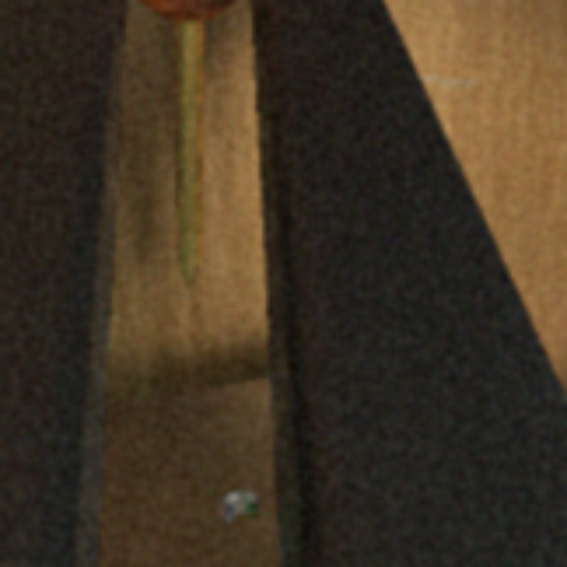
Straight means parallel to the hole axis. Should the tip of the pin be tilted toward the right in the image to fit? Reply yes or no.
yes
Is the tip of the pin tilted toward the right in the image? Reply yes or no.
no
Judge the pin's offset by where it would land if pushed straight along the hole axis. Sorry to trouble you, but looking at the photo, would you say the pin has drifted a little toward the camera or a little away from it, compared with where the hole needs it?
away
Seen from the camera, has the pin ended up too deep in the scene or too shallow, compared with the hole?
Too deep
